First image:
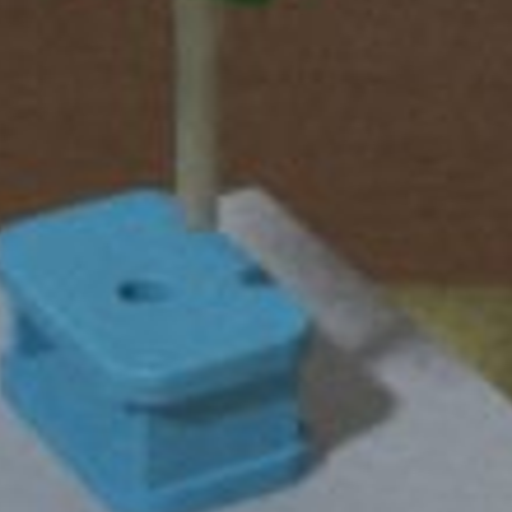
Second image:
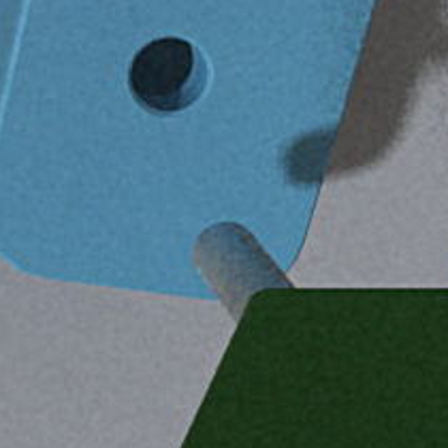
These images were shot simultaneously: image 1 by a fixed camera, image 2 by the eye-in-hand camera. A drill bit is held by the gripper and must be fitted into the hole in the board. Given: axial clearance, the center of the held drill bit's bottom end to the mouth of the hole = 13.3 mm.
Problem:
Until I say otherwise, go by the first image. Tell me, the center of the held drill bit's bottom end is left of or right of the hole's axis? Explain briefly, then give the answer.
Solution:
Leading end at (198, 222), hole at (144, 288)
Gap along the axis ≈ 13.3 mm
Pushed straight in, it lands at (199, 317)
Its miss has a component of 54.6 px right
Scale that way ≈ 7.88 px/mm
Offset = 54.6 / 7.88 = 6.9 mm
Final answer: Right

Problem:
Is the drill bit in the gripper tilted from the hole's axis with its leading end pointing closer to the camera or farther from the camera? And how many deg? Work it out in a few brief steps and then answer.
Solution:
If it were straight, the drill bit would be seen about 62° from end-on
It's seen about 61° from end-on
Its rear end leans 62 - 61 = 1° closer to the camera, so its leading end points farther from the camera
Final answer: Farther, 1°

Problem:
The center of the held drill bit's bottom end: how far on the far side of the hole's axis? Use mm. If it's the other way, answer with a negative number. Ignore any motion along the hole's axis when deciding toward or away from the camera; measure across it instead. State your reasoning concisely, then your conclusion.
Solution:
The first image: leading end at (198, 222), hole at (144, 288)
The second image: leading end at (222, 248), hole at (171, 76)
Let g be the gap along the axis, d the offset away from the first image's camera, and s the offset to the right in the first image
s ≈ 6.9 mm
In the first image it looks 7.9 mm out along the axis: 0.87 g + 0.49 d = 7.9
In the second image it looks -6.6 mm across the axis (right is positive): 0.99 d + 0.12 s = -6.6
Solving: g = 13.3 mm, d = -7.5 mm
Final answer: -7.5
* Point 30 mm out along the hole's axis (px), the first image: (137, 71)
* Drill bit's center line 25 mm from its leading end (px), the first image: (197, 35)
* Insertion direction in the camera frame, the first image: [0.02, 0.78, 0.62]
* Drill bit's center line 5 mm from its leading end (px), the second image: (242, 274)
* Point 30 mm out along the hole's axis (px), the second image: (295, 205)
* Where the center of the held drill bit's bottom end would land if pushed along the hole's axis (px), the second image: (174, 190)
